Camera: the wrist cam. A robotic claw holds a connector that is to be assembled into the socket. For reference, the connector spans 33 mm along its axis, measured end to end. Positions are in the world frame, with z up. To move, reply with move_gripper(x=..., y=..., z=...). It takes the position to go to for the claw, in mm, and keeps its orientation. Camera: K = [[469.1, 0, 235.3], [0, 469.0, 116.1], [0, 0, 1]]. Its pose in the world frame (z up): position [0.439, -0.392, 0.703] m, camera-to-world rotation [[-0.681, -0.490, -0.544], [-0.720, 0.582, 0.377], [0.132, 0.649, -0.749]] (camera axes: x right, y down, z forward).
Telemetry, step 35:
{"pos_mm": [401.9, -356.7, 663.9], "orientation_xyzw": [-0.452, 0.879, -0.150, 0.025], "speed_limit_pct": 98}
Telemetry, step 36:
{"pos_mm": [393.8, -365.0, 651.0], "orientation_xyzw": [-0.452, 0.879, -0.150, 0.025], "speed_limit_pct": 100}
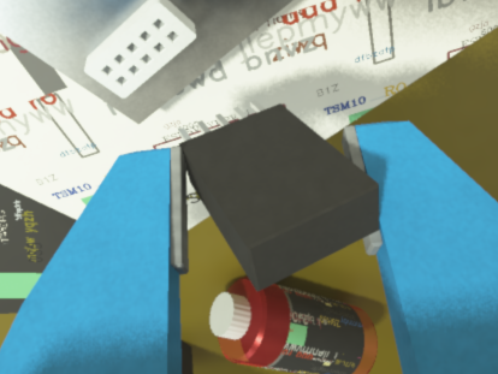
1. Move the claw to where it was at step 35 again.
move_gripper(x=401.9, y=-356.7, z=663.9)

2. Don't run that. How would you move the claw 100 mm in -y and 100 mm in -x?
move_gripper(x=293.8, y=-465.0, z=651.0)

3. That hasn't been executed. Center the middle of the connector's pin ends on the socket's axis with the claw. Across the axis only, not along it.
move_gripper(x=408.7, y=-360.5, z=651.0)
